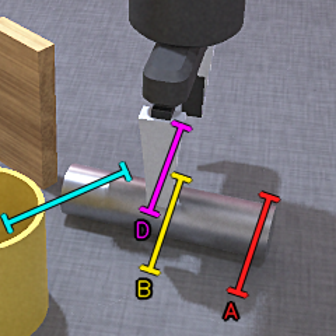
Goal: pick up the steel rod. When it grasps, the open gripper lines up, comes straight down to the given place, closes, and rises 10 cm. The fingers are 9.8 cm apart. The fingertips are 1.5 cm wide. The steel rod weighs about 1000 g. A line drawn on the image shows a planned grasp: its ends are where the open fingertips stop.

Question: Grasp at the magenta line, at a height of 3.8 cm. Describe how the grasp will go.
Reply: The fingers miss it, and close on air.
